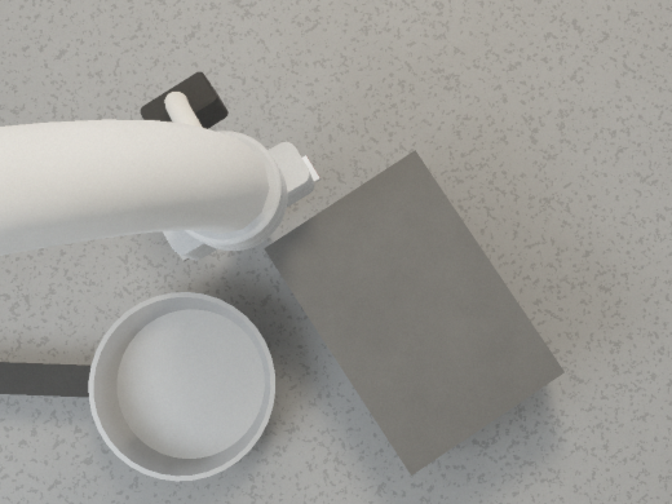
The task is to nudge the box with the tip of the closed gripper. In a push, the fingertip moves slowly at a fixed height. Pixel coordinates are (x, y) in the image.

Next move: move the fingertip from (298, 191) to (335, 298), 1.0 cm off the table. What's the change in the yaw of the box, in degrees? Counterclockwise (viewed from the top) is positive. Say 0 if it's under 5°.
11
